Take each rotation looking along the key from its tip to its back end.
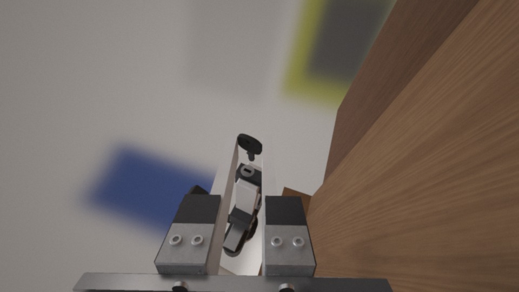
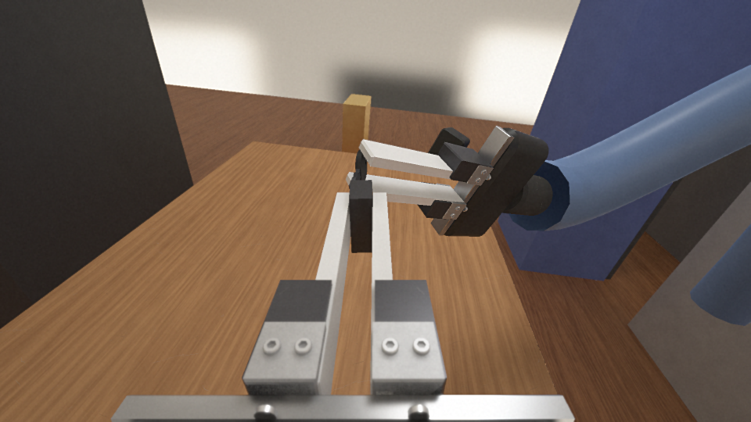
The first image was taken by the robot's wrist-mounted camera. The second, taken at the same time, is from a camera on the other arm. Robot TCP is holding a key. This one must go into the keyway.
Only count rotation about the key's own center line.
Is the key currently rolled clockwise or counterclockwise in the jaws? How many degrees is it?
Counterclockwise, 26 degrees

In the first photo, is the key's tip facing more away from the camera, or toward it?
Away
